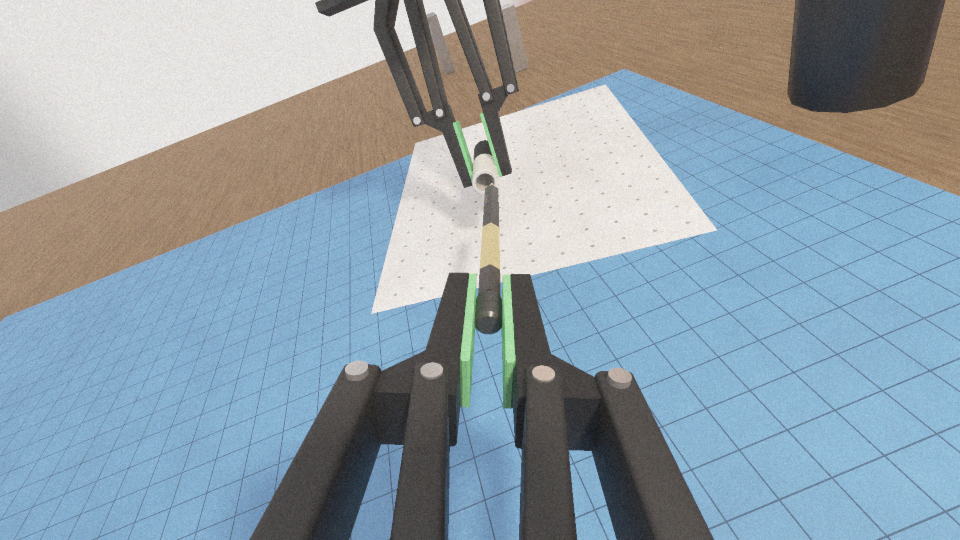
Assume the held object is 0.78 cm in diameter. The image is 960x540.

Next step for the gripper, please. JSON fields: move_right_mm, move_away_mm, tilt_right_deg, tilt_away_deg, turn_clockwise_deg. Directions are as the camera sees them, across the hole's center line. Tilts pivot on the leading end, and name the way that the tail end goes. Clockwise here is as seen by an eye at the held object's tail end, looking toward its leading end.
{"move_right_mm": -3.7, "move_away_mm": 10.1, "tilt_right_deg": 1, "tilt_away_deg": 4, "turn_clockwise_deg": 0}

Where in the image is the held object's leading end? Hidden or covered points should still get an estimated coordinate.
(491, 184)

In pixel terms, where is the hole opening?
(485, 182)

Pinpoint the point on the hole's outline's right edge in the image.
(494, 182)

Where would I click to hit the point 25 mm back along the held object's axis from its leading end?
(491, 199)

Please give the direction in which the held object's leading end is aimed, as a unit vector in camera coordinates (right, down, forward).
[0.03, -0.46, 0.89]

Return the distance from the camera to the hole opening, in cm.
27.7 cm

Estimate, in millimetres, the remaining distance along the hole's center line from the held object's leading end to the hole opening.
29.4 mm

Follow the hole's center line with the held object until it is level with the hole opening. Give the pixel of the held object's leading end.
(491, 166)
